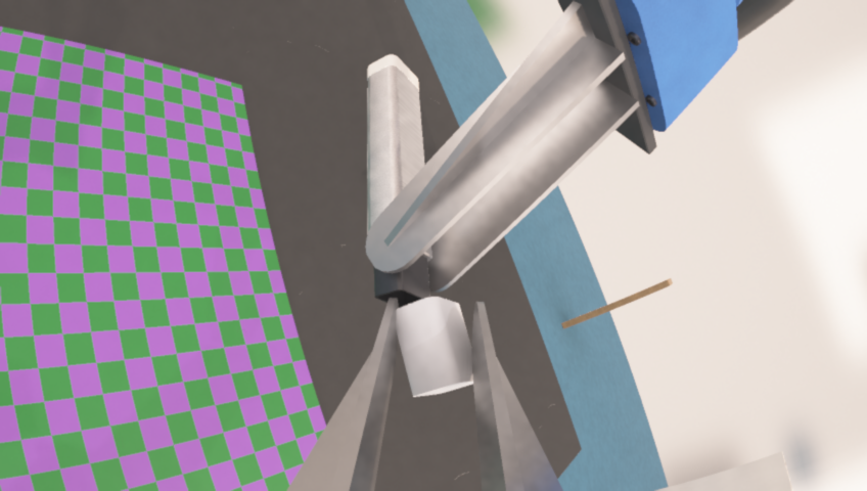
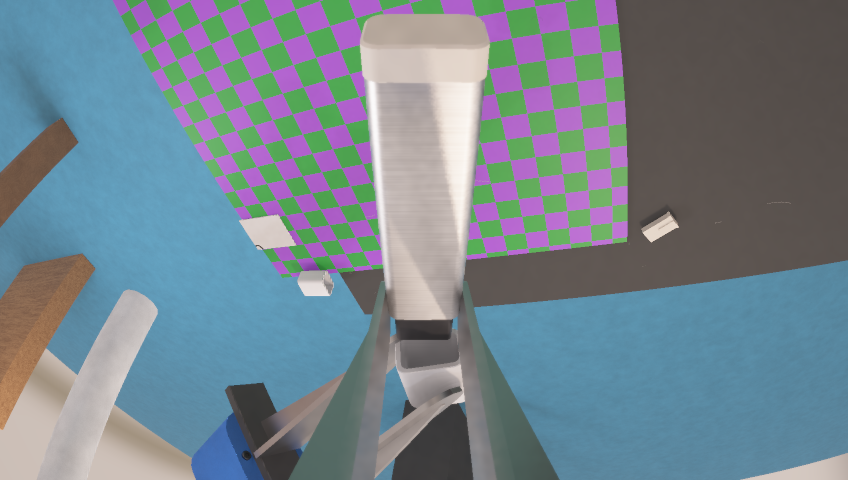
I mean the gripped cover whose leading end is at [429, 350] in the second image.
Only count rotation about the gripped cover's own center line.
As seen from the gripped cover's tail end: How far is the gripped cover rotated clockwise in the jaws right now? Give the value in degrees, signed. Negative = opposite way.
-26.0

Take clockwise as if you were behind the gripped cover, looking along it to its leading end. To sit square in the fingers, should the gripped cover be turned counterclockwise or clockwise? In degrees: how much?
clockwise, 26.0 degrees
